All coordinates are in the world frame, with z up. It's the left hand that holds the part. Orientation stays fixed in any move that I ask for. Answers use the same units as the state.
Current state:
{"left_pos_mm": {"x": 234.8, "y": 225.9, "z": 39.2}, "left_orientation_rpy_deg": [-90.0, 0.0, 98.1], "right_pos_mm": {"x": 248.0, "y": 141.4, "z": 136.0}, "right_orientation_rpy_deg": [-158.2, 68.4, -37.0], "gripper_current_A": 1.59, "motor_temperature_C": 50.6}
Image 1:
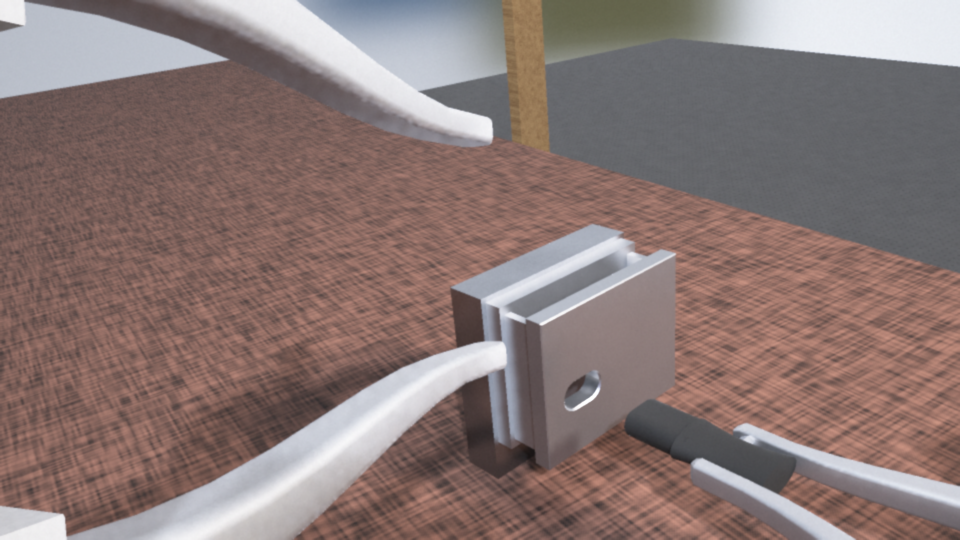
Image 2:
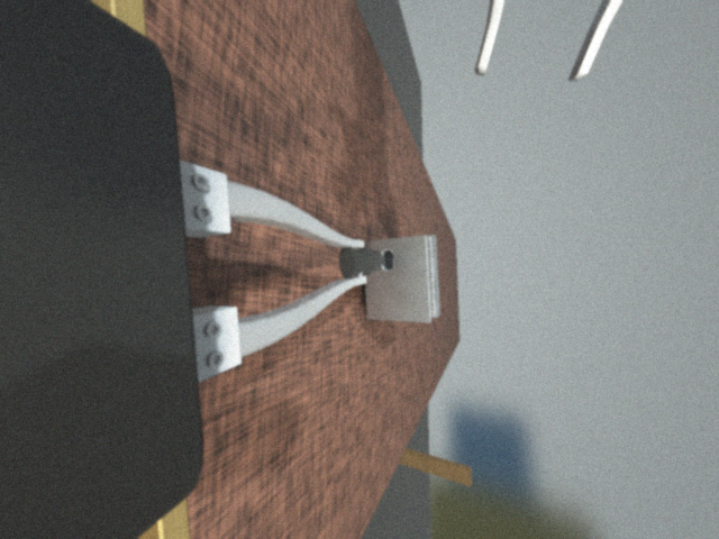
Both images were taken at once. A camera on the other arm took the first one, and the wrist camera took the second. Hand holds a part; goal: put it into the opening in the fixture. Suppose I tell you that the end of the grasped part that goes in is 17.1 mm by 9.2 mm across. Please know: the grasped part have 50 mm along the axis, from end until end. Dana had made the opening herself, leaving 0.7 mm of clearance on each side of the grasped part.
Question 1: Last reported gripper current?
1.59 A
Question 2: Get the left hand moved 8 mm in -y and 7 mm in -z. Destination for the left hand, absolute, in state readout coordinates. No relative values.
{"x": 234.8, "y": 217.9, "z": 32.2}
